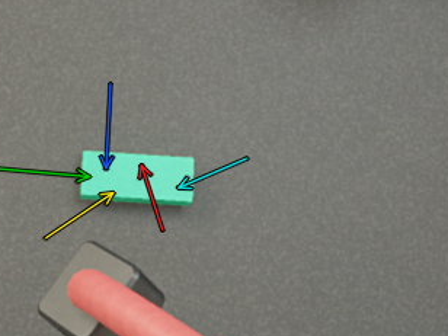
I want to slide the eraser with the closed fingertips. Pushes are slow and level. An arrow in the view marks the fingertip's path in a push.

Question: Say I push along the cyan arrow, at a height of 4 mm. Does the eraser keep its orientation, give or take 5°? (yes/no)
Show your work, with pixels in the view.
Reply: The push goes from (247, 158) to (178, 187).
In the view, it goes mostly left.
The center of mass is at (136, 178).
The push's line passes below the center of mass.
Pushing left, below the center of mass, turns it clockwise.
Answer: no
